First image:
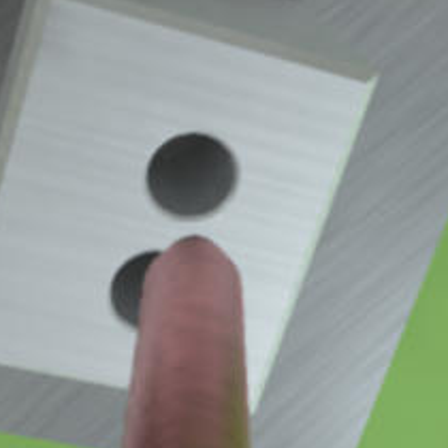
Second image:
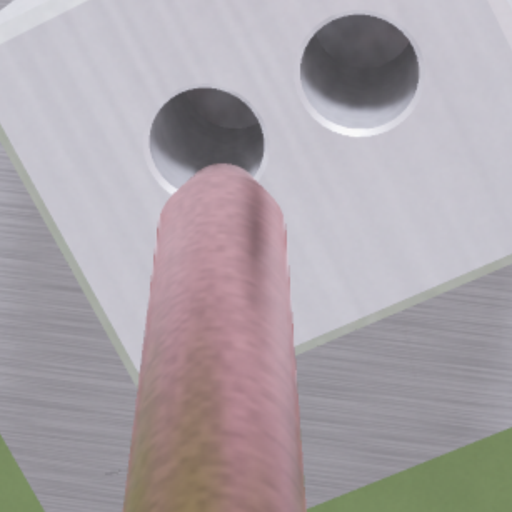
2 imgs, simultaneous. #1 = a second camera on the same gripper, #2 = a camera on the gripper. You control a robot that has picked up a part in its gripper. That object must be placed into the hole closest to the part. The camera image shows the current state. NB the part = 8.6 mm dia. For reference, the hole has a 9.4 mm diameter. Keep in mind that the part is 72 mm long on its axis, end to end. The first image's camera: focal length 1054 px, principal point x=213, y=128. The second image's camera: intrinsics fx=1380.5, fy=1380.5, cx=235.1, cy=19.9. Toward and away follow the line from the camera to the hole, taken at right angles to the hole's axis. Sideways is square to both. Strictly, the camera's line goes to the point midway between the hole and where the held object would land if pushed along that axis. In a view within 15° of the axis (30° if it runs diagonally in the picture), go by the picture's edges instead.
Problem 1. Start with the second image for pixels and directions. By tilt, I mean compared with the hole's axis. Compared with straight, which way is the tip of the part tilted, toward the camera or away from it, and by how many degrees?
Toward the camera, 3°
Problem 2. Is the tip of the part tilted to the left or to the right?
The tip is tilted to the left.
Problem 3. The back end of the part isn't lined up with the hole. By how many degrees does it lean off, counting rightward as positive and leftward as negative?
+8°
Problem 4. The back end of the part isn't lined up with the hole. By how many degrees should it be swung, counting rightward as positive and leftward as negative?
-8°
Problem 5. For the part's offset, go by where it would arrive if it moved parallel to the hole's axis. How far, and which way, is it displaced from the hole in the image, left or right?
3 mm right
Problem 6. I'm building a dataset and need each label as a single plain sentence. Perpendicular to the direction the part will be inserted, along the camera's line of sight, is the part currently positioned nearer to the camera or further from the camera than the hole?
It is positioned nearer to the camera.
